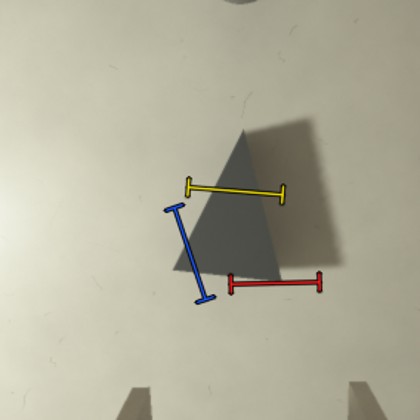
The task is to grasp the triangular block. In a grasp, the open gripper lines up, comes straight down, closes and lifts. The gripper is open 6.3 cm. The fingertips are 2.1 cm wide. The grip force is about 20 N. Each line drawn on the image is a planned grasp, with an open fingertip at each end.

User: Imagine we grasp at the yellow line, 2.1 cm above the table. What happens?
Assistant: It's held firmly, and lifts cleanly.
